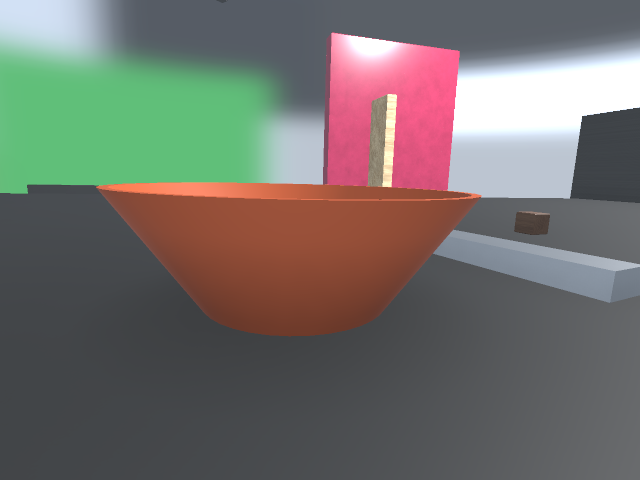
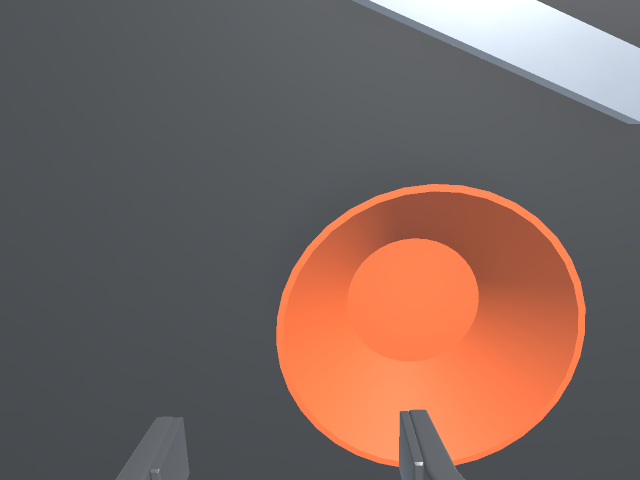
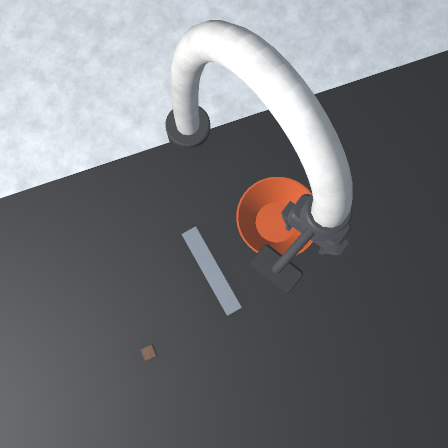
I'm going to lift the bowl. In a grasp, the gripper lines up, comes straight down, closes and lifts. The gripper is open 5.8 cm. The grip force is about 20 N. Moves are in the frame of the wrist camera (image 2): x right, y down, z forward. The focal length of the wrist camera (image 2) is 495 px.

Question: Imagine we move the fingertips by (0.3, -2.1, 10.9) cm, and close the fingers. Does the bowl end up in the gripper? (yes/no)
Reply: no
